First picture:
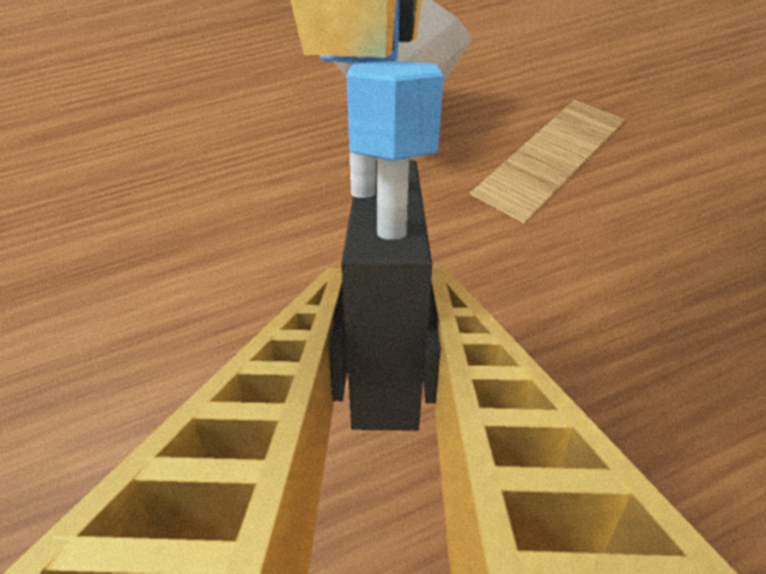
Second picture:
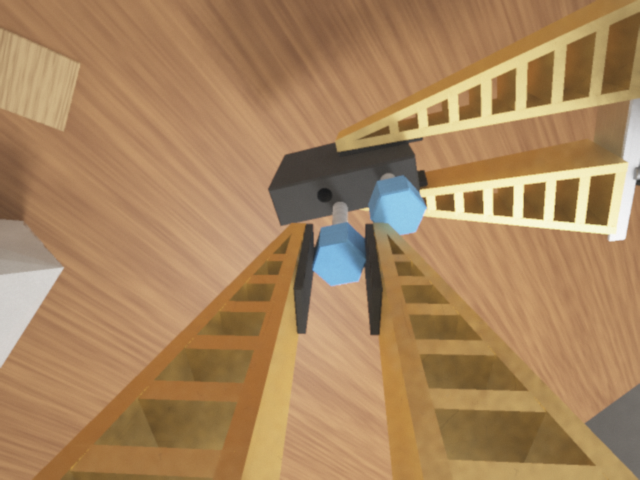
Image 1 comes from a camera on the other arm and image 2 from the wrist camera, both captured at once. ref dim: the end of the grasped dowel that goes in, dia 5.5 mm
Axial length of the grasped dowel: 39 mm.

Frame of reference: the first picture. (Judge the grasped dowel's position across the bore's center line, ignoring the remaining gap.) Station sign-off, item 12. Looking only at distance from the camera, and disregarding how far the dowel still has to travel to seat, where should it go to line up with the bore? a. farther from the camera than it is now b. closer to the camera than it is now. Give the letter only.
a
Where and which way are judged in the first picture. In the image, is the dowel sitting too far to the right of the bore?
No
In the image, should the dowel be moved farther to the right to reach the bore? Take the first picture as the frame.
Yes
